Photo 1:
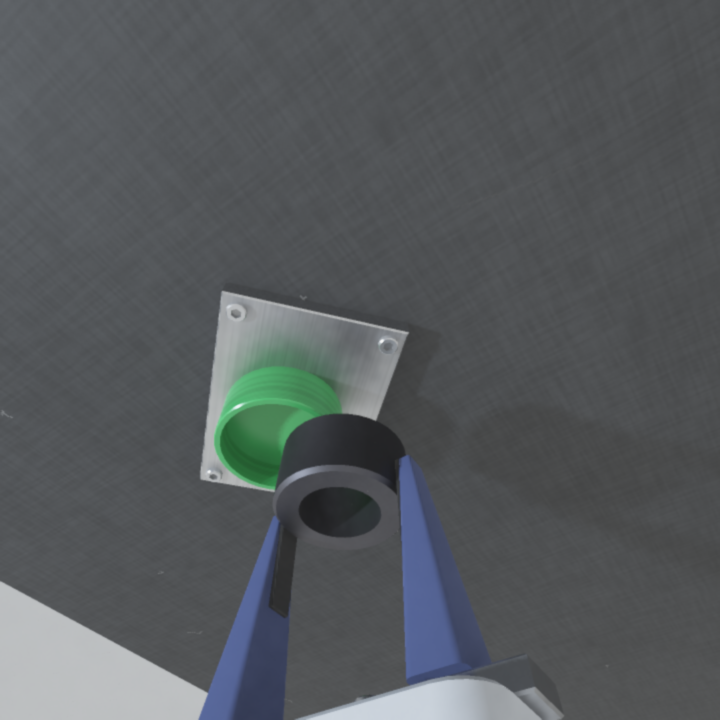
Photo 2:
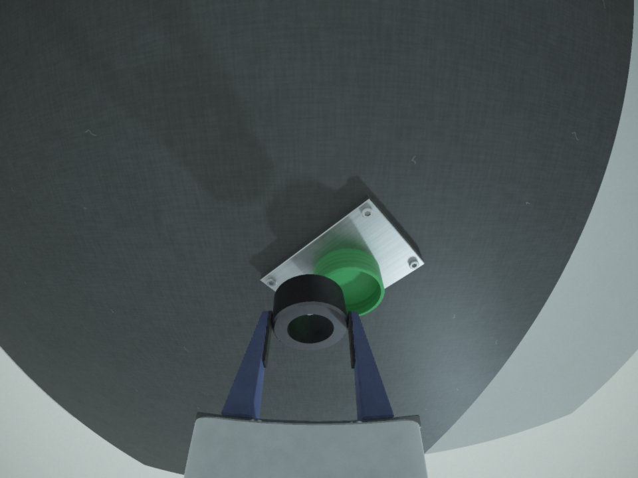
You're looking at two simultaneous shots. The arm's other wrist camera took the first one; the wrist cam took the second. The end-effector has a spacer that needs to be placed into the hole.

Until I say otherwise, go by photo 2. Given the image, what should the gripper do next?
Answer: Swing the spacer's tail end 4 deg left, pivoting on its leading end. Shift the spacer 22 mm right and 8 mm away from the camera. Then slide it straight in.
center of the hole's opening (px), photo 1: (277, 448)
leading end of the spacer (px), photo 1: (344, 458)
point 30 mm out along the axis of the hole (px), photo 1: (264, 522)
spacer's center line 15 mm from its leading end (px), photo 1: (341, 497)
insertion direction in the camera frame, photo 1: [0.00, -0.57, 0.82]
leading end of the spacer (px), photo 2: (309, 300)
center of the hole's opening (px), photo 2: (348, 295)
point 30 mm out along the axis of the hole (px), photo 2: (352, 335)
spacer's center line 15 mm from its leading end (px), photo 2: (310, 321)
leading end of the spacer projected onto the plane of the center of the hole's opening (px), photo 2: (309, 286)
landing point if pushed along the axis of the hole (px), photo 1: (345, 433)
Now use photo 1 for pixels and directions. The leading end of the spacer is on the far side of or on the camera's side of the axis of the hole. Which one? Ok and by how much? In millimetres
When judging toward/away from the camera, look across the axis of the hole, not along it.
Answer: 10 mm to the camera's side
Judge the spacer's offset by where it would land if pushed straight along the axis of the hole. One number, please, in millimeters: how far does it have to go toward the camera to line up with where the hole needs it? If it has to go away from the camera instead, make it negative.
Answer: -10 mm
